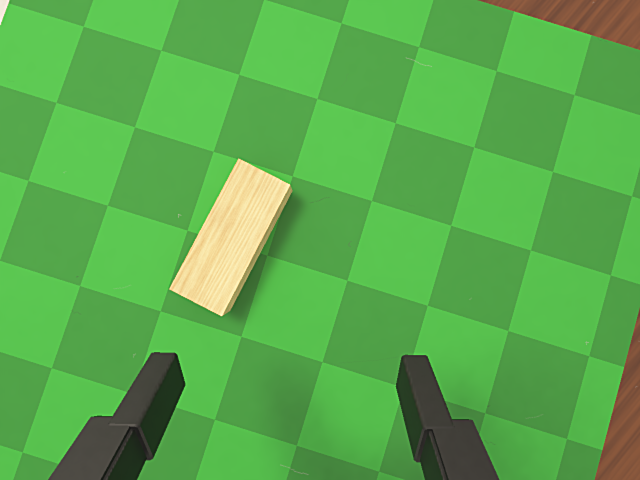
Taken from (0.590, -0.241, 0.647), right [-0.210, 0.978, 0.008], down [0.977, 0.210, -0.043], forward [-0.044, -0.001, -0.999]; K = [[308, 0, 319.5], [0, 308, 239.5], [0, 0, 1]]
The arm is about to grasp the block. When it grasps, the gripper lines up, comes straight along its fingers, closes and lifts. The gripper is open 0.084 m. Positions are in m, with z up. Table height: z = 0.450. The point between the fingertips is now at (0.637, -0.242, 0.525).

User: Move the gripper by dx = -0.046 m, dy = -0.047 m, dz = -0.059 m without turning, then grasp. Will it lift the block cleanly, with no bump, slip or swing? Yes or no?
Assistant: No

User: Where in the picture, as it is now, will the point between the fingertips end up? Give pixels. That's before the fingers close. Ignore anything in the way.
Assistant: (237, 237)

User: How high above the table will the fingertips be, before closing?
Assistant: 0.016 m
